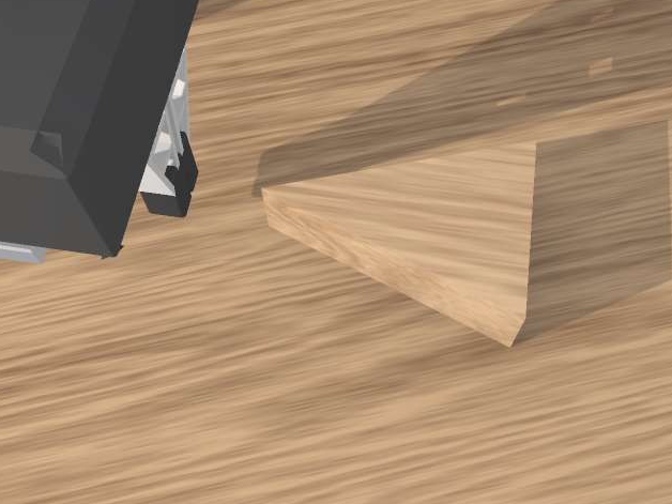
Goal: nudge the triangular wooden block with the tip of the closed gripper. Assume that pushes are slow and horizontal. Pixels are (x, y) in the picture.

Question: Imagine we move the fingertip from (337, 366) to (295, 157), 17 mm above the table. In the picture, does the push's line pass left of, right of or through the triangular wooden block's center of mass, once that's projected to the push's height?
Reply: Left of it

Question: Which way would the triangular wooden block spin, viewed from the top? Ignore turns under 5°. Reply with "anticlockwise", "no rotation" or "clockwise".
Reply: clockwise
